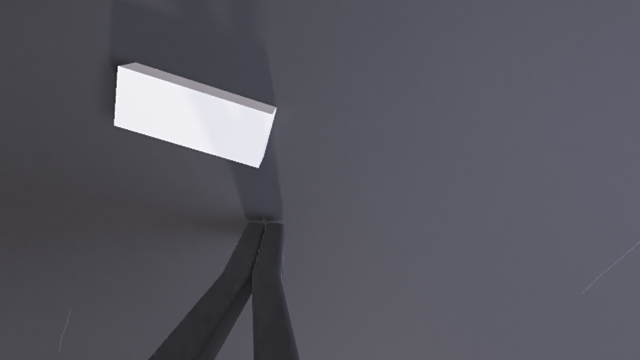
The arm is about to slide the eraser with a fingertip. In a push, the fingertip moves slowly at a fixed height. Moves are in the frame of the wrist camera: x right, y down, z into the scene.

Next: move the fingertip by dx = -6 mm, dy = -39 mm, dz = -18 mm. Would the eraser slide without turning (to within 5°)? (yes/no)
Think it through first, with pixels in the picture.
The push goes from (265, 234) to (241, 135).
In the picture, it goes mostly up.
The center of mass is at (198, 116).
The push's line passes right of the center of mass.
Pushing up, right of the center of mass, turns it counterclockwise.
Answer: no

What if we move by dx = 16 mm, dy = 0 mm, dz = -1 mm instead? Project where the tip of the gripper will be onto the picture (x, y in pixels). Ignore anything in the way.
(305, 234)

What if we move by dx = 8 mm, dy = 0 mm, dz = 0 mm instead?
(284, 234)

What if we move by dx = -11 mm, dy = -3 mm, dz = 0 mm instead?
(239, 227)

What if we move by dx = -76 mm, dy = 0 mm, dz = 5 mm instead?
(91, 232)
